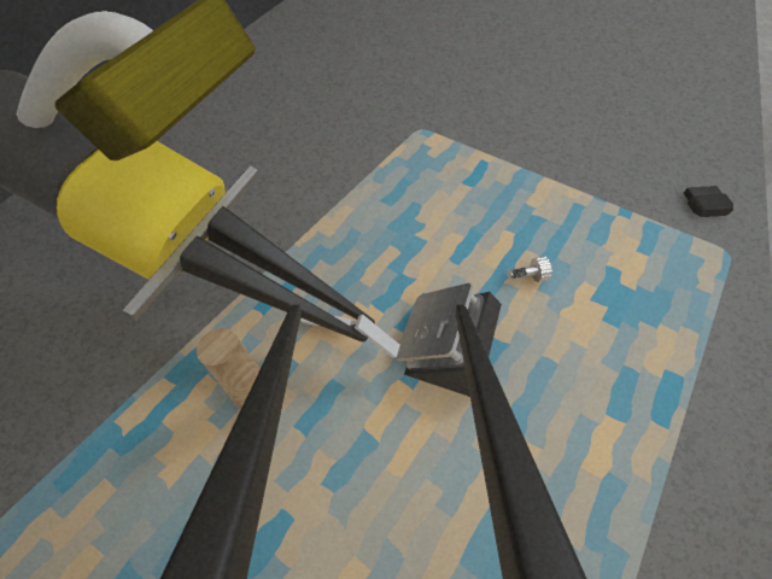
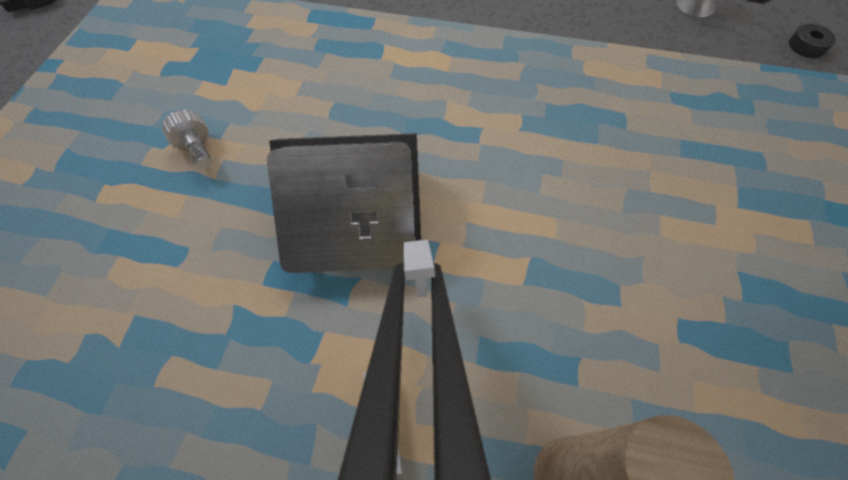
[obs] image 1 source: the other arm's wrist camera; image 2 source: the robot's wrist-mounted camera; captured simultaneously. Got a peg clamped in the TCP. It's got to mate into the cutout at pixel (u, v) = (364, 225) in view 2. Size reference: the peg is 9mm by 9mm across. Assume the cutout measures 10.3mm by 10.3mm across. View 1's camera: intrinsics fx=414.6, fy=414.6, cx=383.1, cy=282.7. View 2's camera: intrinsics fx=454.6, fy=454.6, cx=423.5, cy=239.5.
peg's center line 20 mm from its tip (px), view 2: (419, 268)
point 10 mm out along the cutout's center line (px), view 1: (412, 323)
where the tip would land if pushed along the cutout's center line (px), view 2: (416, 245)
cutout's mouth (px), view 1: (422, 331)
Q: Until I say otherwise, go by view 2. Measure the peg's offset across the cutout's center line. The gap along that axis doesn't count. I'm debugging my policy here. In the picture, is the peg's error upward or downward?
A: Downward
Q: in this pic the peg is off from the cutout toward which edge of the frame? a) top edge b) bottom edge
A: b
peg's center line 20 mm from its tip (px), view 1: (372, 335)
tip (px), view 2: (417, 252)
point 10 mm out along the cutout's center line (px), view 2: (361, 231)
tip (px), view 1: (393, 351)
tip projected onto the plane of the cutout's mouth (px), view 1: (402, 359)
